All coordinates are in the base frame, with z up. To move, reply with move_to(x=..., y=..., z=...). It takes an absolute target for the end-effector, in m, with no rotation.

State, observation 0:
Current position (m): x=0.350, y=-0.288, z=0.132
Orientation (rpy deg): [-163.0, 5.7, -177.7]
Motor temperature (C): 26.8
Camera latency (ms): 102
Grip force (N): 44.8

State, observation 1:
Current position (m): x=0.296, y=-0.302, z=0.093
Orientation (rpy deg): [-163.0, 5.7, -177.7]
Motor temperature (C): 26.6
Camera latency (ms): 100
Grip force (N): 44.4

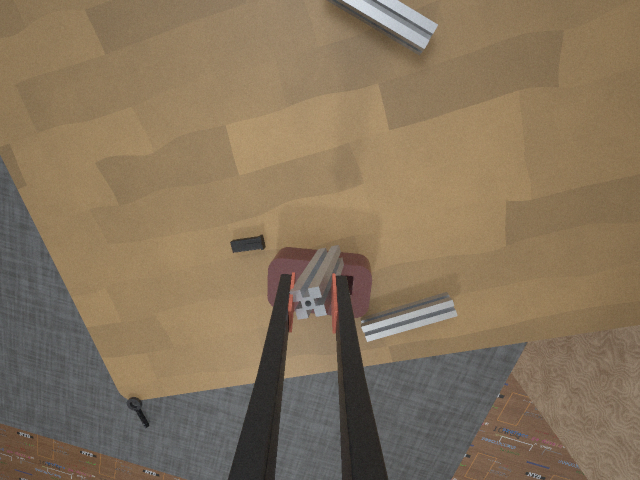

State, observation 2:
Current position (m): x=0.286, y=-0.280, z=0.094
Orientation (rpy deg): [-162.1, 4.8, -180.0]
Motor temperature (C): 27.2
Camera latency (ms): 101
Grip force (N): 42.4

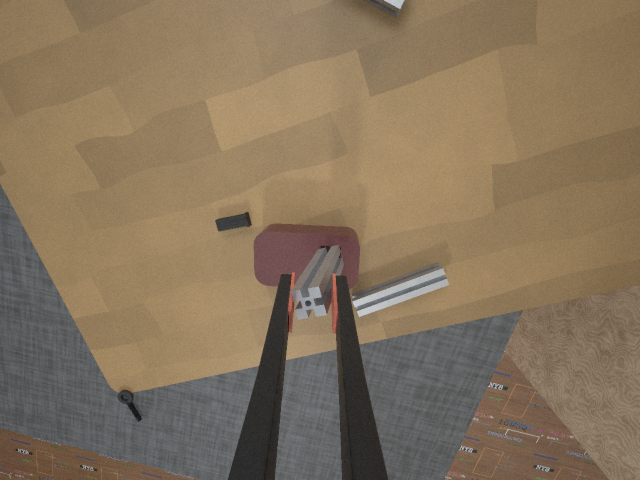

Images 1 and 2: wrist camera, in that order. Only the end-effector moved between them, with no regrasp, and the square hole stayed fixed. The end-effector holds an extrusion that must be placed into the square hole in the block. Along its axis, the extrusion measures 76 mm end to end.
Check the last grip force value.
42.4 N
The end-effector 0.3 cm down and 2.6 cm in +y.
move_to(x=0.286, y=-0.254, z=0.091)
